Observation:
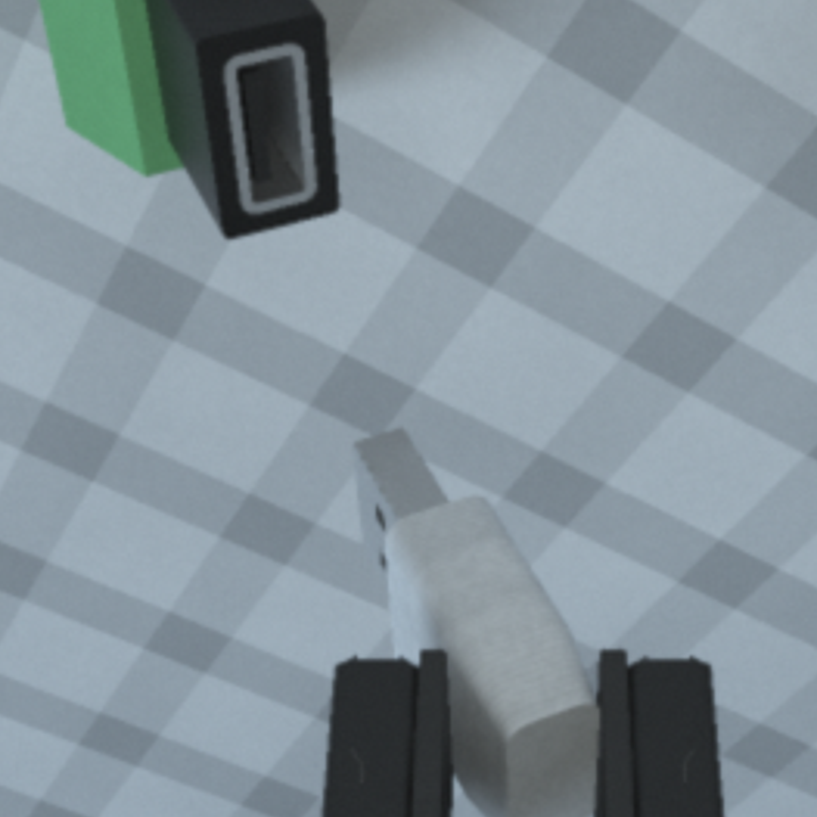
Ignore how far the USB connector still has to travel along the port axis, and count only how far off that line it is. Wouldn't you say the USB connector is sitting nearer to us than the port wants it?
No

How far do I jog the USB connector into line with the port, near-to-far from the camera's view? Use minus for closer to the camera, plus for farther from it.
-19.6 mm
